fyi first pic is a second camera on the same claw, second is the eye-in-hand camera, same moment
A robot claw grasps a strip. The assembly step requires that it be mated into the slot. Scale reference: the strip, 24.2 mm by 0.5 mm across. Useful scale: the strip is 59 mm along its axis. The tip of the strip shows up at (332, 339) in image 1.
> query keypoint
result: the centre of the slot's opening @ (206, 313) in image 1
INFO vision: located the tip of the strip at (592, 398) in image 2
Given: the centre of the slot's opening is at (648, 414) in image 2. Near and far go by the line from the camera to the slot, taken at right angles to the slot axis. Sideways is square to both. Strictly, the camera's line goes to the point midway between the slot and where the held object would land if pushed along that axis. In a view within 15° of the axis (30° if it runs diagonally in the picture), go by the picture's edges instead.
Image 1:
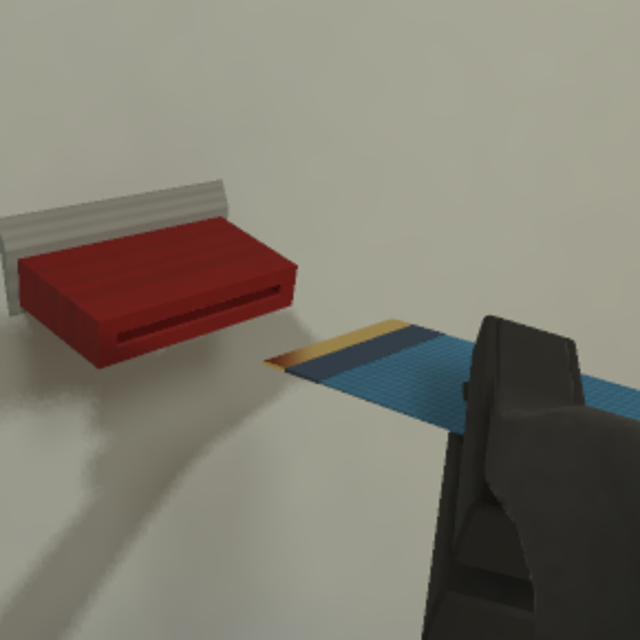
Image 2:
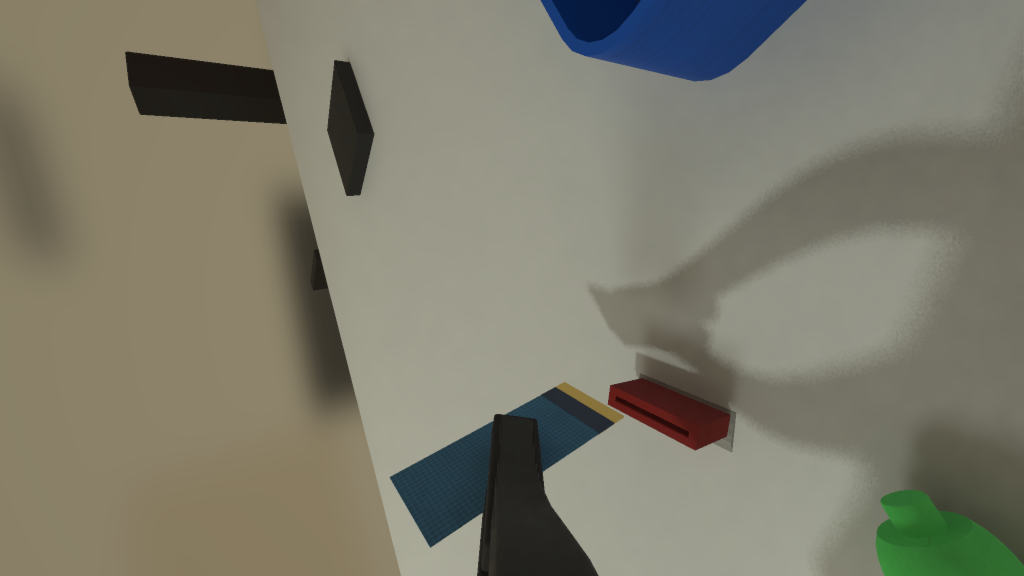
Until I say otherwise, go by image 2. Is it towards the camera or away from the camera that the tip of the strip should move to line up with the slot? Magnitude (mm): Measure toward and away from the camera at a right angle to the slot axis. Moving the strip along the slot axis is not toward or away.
towards, 9.1 mm
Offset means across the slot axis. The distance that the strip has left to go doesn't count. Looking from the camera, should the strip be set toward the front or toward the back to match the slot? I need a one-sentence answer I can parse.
It should be set toward the front.
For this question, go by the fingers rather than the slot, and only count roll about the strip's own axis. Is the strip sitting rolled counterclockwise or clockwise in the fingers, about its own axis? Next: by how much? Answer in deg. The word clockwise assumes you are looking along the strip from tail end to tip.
counterclockwise, 5°
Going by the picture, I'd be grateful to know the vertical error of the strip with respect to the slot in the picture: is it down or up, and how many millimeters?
Up, 8.6 mm
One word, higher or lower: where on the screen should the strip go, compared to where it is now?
lower
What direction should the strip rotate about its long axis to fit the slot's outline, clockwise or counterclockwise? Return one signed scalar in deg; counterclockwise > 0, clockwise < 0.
2
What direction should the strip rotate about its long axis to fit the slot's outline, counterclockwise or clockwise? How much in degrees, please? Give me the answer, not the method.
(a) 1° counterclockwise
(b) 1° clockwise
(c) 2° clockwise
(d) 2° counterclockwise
d
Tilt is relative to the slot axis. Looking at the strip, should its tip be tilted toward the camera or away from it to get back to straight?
away
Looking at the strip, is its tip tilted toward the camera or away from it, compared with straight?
toward
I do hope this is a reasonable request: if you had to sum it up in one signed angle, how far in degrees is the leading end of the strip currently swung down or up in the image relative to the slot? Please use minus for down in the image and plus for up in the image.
+13°
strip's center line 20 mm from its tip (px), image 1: (446, 375)
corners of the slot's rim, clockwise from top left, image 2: (615, 395), (688, 431), (687, 436), (614, 400)
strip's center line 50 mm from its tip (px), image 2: (443, 487)
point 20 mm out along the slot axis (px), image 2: (601, 429)
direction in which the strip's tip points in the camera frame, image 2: [0.81, -0.28, 0.52]
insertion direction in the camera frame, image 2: [0.82, -0.01, 0.58]
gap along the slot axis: 11.1 mm
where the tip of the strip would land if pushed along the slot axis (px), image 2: (616, 392)
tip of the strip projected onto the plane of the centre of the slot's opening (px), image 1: (278, 302)
